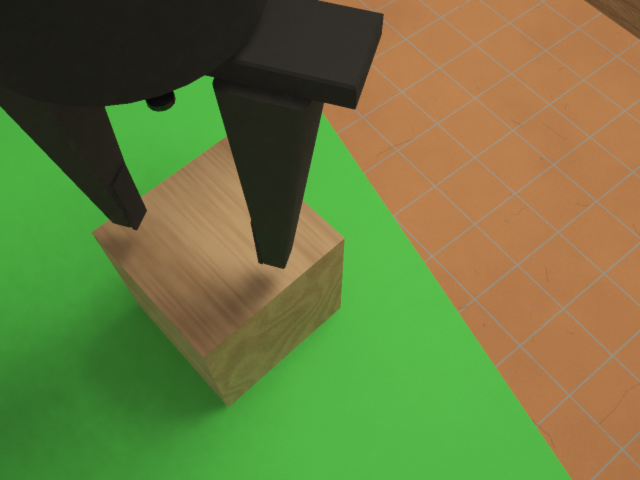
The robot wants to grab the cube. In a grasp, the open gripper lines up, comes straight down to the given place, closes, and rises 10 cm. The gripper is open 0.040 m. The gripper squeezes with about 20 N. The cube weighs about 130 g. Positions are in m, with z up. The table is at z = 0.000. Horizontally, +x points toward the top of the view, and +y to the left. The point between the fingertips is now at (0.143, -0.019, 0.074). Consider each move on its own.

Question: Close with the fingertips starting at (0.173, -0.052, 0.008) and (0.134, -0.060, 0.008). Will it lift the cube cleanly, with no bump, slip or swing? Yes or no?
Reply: No

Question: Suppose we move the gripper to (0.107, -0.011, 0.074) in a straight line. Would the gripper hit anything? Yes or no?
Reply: No

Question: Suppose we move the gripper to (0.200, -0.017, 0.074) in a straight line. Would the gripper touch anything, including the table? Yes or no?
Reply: No
